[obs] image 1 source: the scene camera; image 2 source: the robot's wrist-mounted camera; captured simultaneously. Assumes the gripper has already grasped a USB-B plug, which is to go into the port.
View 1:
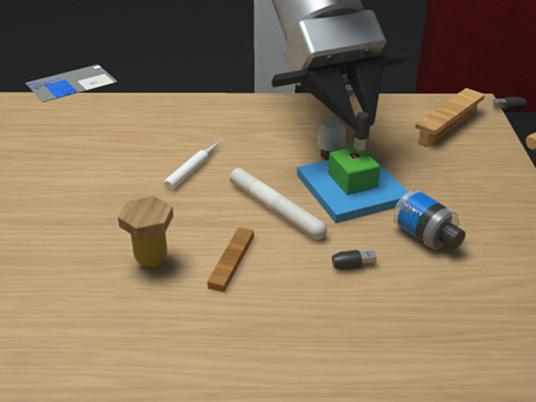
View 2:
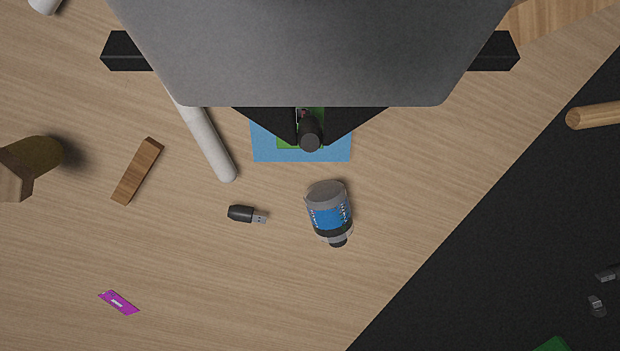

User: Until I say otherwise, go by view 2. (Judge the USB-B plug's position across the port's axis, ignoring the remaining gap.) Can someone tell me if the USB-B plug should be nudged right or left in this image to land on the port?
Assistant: It should be nudged left.
